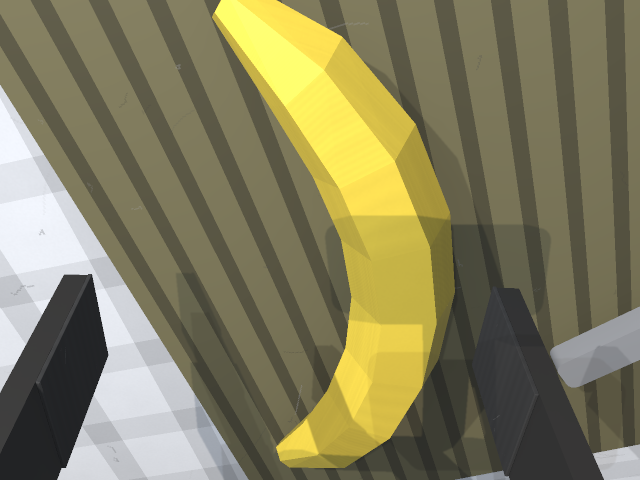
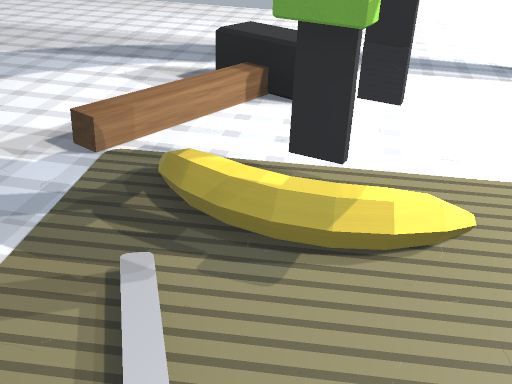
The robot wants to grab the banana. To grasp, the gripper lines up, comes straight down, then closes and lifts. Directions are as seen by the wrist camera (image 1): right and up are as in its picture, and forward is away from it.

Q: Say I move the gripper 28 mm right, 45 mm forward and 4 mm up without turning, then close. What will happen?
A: It's held firmly, and lifts cleanly.
